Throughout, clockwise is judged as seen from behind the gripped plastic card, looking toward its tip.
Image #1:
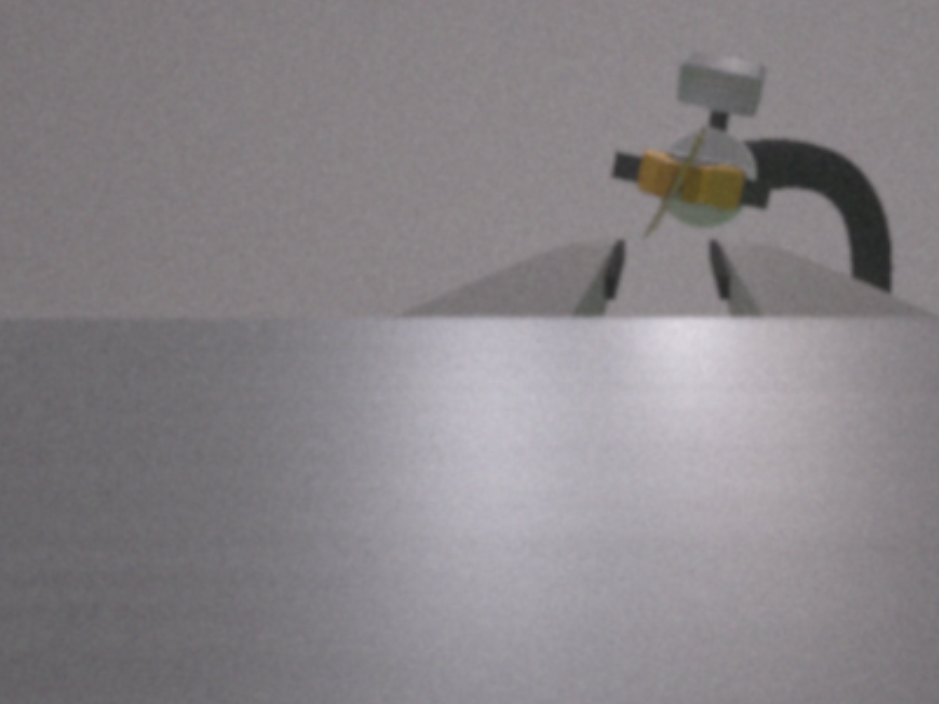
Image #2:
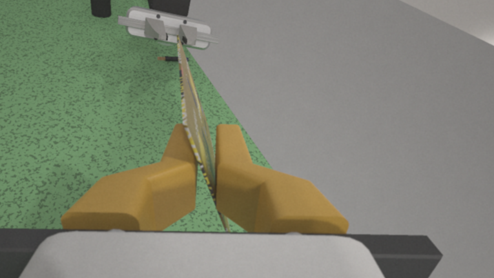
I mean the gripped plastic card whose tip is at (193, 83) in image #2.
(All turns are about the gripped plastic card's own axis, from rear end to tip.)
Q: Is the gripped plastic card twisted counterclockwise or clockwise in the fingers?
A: Counterclockwise
